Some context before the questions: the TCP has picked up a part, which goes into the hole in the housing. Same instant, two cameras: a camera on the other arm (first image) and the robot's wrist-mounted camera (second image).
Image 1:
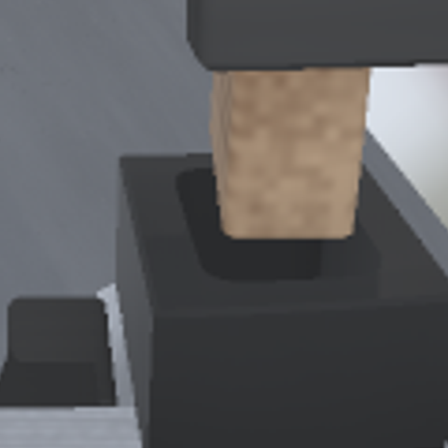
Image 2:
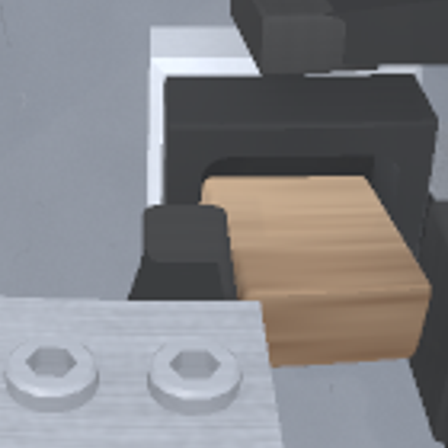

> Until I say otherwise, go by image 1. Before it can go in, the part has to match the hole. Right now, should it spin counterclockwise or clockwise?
counterclockwise
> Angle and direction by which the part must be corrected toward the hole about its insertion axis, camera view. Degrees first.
5° counterclockwise
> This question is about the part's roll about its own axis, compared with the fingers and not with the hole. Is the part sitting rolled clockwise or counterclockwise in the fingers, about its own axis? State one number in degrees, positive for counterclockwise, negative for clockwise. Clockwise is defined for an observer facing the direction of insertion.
-5
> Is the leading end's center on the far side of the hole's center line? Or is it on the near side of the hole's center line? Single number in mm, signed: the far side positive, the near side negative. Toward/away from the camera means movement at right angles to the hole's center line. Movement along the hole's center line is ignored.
+2
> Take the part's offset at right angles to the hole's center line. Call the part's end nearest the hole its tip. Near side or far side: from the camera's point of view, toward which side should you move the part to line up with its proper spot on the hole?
Near side
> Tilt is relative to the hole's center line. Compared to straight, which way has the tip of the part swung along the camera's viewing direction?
Away from the camera
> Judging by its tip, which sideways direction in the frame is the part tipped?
Left
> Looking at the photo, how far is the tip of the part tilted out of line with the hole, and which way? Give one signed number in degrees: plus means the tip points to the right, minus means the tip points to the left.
-2°
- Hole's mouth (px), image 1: (271,217)
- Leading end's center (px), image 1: (275,179)
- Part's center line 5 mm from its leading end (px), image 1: (281,119)
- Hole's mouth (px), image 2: (298,205)
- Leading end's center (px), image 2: (281,211)
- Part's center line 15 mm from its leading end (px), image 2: (318,294)
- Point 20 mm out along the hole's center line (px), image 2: (326,319)
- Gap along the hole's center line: 2 mm
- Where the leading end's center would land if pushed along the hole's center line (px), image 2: (279,201)
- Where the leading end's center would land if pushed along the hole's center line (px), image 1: (274,205)
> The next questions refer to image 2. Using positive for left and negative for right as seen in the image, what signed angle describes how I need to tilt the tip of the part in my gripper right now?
-7°
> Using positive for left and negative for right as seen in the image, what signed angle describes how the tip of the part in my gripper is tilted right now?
7°
